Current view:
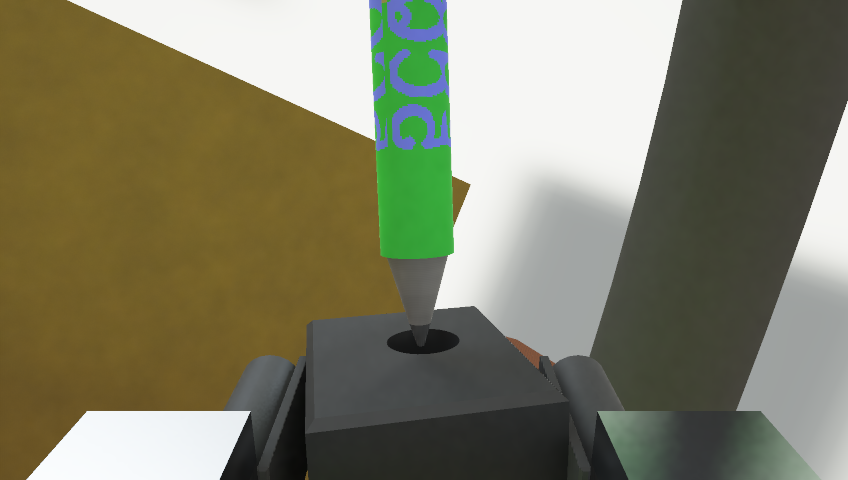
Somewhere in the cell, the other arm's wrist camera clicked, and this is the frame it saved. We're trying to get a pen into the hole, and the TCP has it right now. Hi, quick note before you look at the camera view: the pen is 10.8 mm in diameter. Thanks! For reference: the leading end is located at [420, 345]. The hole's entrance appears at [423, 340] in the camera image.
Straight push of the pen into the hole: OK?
No. Tilt the pen's back end 3° nearer to the camera, pivoting on its leading end. Shift the pen 5.0 mm further from the camera. Then slide it straight in.
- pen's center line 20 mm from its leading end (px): [415, 211]
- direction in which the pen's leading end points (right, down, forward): [0.04, 0.99, 0.13]
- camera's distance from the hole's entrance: 9.4 cm
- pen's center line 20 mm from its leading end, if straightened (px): [416, 212]
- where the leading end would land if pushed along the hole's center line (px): [421, 352]
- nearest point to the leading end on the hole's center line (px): [422, 333]
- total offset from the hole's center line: 5.0 mm
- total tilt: 3°
